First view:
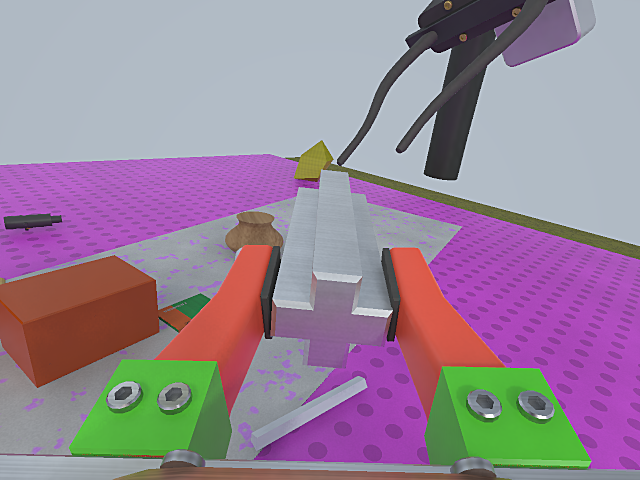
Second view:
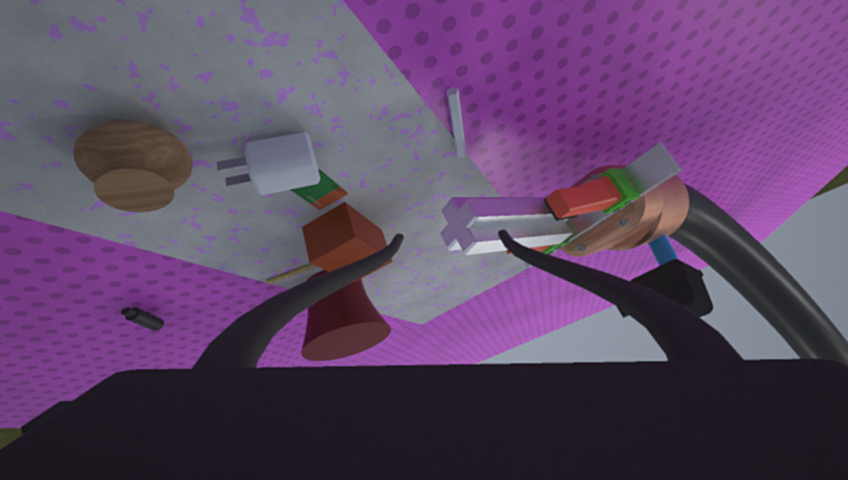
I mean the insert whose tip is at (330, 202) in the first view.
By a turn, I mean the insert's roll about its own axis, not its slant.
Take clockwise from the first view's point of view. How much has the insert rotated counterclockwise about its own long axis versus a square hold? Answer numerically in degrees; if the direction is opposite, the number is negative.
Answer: -6
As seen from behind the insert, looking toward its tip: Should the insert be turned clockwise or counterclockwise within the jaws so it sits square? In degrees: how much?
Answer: 6° counterclockwise
